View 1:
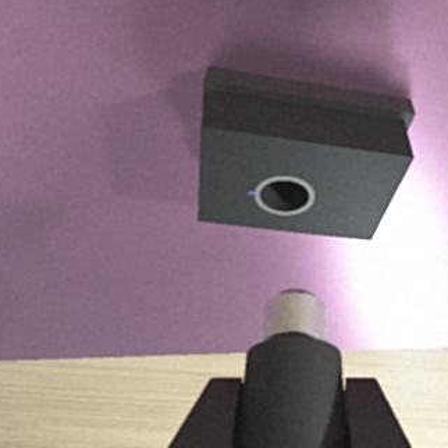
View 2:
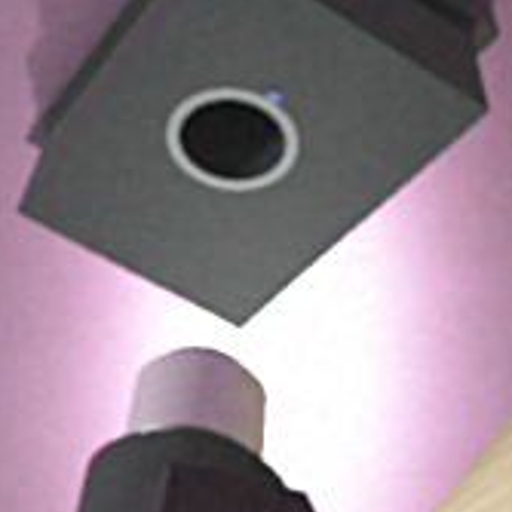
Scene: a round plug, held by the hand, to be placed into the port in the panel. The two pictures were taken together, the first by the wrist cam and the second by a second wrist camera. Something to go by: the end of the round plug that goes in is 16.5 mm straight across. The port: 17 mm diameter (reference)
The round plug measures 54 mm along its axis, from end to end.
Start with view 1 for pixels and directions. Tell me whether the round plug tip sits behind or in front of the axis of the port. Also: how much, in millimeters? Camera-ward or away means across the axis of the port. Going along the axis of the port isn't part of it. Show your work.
View 1: leading end at [295, 299], port at [284, 196]
View 2: leading end at [203, 374], port at [232, 141]
Let g be the gap along the axis, d the offset away from view 1's camera, and s the offset to the right in view 1
s ≈ 4.7 mm
In view 1 it looks 26.6 mm out along the axis: 0.78 g + 0.63 d - 0.01 s = 26.6
In view 2 it looks 0.7 mm across the axis (right is positive): -0.94 d - 0.34 s = 0.7
Solving: g = 36.1 mm, d = -2.4 mm
=> In front, 2.4 mm
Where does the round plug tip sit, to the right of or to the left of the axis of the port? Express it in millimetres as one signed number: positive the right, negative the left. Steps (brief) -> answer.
Leading end at [295, 299], port at [284, 196]
Gap along the axis ≈ 36.2 mm
Pushed straight in, it lands at [298, 192]
Its miss has a component of 14.0 px to the right
Scale that way ≈ 2.97 px/mm
Offset = 14.0 / 2.97 = 4.7 mm
=> 4.7
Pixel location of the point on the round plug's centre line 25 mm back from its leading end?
[293, 412]
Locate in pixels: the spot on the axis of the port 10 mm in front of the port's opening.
[283, 221]
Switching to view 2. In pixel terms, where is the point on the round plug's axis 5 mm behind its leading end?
[198, 412]
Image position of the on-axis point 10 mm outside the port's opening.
[225, 187]
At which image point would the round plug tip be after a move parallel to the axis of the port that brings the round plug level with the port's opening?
[232, 166]
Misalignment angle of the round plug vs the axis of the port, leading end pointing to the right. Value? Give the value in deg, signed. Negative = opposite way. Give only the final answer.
0
